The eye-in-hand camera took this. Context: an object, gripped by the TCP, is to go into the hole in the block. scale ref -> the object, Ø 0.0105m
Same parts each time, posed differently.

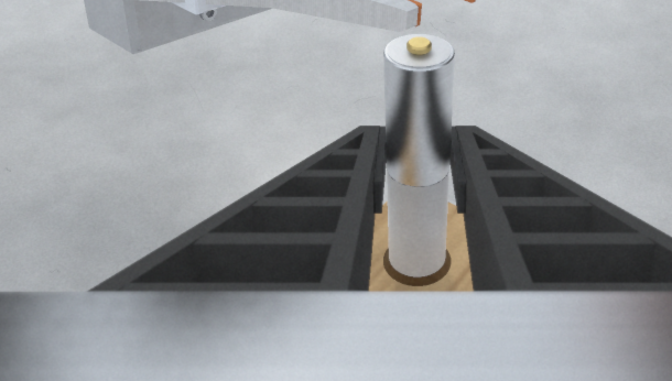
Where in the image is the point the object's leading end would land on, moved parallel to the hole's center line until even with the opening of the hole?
(417, 260)
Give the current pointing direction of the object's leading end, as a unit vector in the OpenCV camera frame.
[0.00, 0.78, 0.62]
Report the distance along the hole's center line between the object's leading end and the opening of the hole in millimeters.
0.9 mm

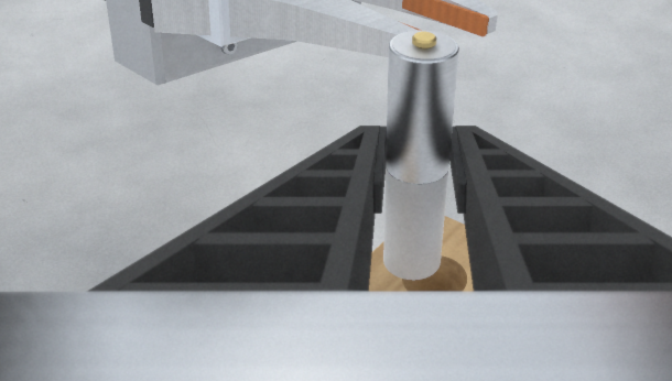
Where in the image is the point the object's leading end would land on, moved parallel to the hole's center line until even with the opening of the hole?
(411, 290)
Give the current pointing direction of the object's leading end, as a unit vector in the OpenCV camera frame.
[-0.04, 0.82, 0.58]
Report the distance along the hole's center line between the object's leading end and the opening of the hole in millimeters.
7.7 mm

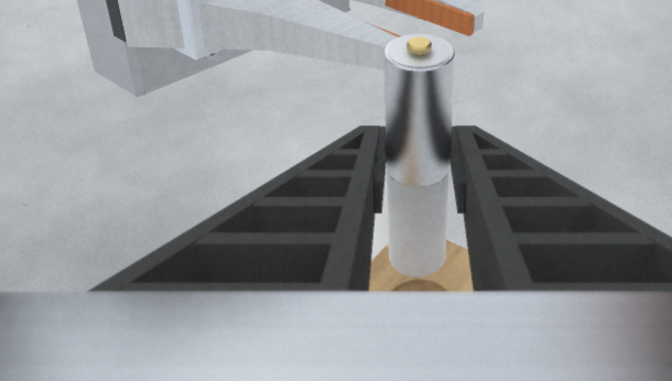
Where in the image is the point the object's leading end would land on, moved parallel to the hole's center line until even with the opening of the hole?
(418, 284)
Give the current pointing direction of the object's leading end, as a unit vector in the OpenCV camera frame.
[0.00, 0.78, 0.62]
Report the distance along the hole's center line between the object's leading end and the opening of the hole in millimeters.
7.7 mm

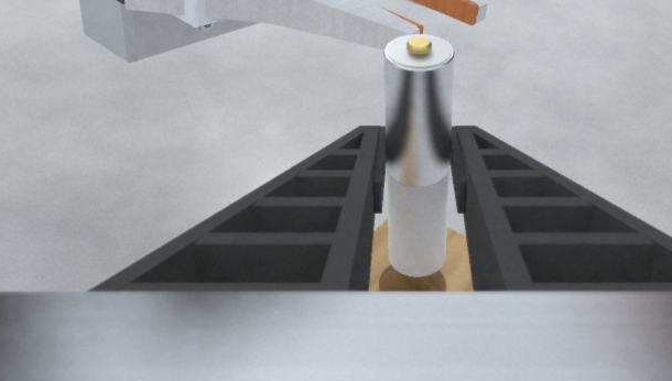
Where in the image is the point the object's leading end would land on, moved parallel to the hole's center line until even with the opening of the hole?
(415, 274)
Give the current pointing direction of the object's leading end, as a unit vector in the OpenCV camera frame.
[0.00, 0.78, 0.62]
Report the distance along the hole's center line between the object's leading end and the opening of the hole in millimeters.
4.8 mm

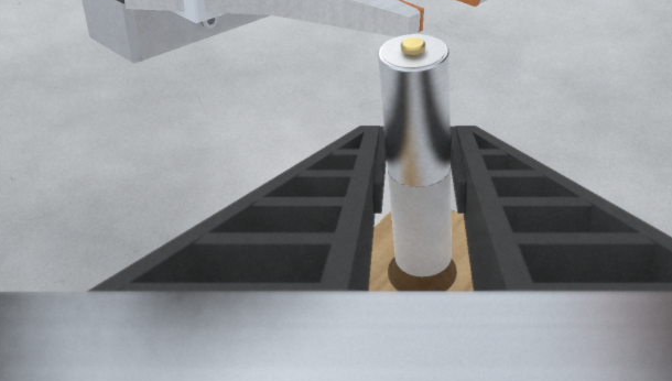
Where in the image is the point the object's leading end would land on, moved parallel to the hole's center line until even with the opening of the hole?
(423, 259)
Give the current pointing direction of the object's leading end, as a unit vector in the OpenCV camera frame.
[0.05, 0.78, 0.62]
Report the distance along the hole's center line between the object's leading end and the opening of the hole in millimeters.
0.7 mm

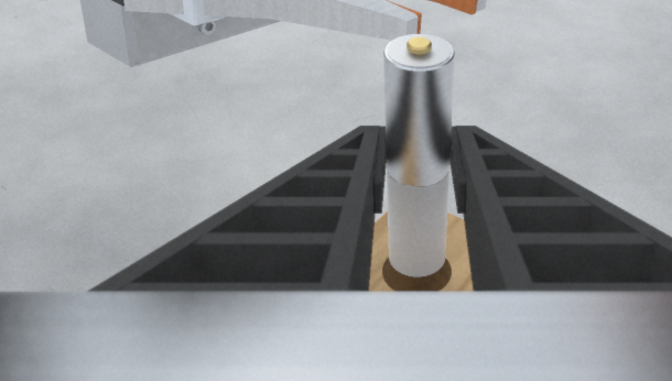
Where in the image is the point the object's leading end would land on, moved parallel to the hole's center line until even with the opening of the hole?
(417, 258)
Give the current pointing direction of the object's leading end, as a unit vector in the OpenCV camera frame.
[0.00, 0.78, 0.62]
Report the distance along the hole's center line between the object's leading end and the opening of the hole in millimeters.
0.3 mm

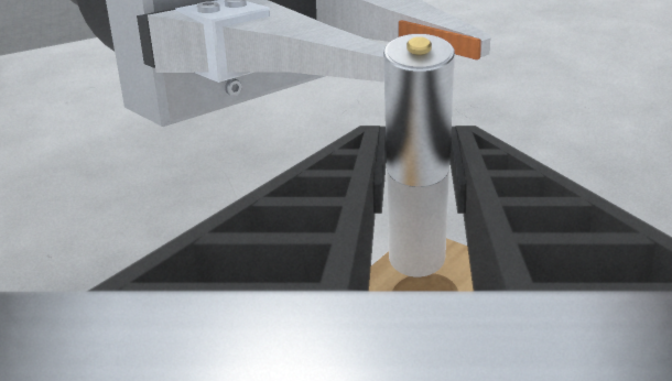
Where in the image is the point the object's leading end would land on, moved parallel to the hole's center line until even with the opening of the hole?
(419, 287)
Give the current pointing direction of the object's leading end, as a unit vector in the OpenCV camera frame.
[0.00, 0.78, 0.62]
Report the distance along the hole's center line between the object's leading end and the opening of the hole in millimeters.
7.2 mm
